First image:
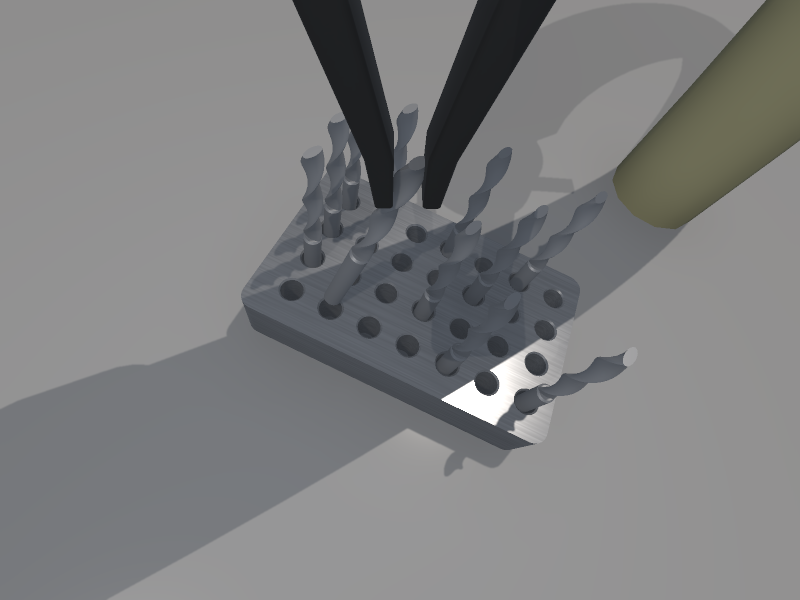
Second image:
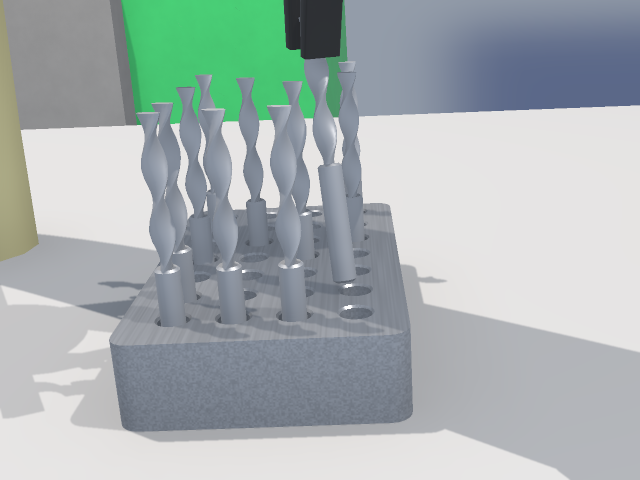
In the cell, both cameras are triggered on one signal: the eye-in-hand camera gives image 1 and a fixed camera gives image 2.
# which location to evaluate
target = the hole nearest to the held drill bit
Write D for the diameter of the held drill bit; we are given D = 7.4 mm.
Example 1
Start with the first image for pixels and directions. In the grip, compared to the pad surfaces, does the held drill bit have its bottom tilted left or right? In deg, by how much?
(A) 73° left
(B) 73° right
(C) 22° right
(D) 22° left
D

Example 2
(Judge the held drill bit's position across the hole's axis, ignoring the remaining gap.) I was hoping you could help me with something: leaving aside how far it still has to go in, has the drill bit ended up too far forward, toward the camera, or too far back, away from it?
back

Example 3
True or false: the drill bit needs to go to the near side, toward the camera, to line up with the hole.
True
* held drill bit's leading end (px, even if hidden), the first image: (332, 297)
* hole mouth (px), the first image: (330, 307)
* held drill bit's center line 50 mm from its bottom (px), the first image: (374, 231)
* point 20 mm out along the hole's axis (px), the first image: (332, 285)
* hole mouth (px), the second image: (355, 289)
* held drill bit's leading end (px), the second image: (345, 281)
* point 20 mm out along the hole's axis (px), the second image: (352, 227)
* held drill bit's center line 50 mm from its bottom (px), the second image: (323, 118)
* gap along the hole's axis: 3.2 mm
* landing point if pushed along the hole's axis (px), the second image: (345, 291)
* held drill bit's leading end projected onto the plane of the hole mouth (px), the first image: (332, 301)
